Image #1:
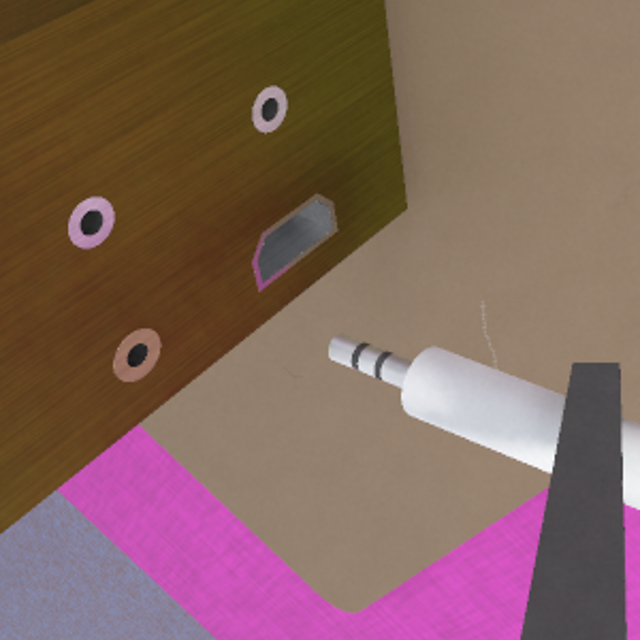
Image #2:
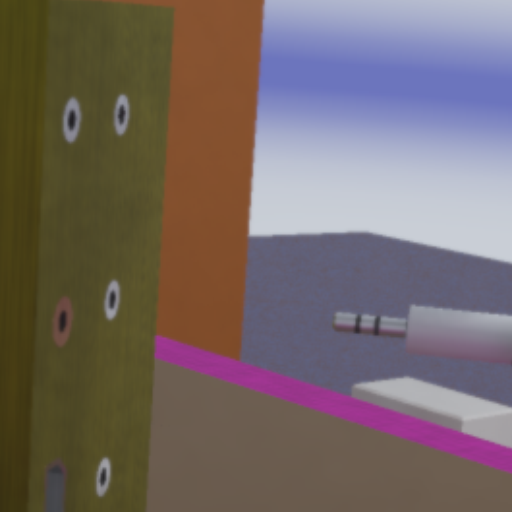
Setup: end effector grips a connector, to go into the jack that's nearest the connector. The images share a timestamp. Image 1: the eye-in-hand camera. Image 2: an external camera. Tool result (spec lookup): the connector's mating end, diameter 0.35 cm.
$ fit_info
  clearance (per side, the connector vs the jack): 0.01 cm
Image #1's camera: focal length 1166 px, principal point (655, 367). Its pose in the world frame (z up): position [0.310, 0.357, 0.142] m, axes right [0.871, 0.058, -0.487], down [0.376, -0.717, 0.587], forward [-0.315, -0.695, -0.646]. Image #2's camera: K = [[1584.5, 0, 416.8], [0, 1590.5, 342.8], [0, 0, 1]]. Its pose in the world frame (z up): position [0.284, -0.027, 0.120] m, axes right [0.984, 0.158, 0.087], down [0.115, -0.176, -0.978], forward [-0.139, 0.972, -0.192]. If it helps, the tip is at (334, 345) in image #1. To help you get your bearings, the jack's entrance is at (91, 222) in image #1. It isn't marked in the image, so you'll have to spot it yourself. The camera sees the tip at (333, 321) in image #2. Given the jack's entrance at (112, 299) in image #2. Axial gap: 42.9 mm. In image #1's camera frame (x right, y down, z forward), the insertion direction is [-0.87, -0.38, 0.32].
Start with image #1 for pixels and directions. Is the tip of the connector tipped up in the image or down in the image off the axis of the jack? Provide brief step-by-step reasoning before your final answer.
Tip at (334, 345)
30 mm back along its center line: (536, 425)
If it were straight, that would be at (536, 441)
The difference has a component of 13.6 px up in the image
At about 8.68 px/mm, that's 13.6 / 8.68 = 1.6 mm
Its rear end leans asin(1.6 / 30) = 3° that way, so its tip points down in the image
So: down
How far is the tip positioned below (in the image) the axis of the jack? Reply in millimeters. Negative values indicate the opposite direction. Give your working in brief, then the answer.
Tip at (334, 345), jack at (91, 222)
Gap along the axis ≈ 42.9 mm
Pushed straight in, it lands at (87, 229)
Its miss has a component of 7.6 px down in the image
Scale that way ≈ 7.39 px/mm
Offset = 7.6 / 7.39 = 1.0 mm
So: 1.0
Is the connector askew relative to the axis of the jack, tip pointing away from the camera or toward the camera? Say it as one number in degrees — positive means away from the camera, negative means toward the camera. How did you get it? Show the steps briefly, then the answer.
Tip at (334, 345)
30 mm back along its center line: (536, 425)
If it were straight, that would be at (536, 441)
The difference has a component of 6.0 px toward the camera
At about 3.29 px/mm, that's 6.0 / 3.29 = 1.8 mm
Its rear end leans asin(1.8 / 30) = 3° that way, so its tip points away from the camera
So: 3
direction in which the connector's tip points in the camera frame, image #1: [-0.88, -0.31, 0.37]
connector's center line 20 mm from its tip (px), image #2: (441, 332)
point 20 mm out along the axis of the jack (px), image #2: (214, 311)
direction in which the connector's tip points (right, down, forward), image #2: [-0.99, -0.10, 0.06]
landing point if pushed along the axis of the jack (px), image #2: (111, 295)
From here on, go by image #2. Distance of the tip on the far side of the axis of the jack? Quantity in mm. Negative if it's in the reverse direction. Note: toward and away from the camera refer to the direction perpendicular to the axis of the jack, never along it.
-0.7
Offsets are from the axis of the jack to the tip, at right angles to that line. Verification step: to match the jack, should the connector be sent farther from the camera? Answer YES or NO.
YES
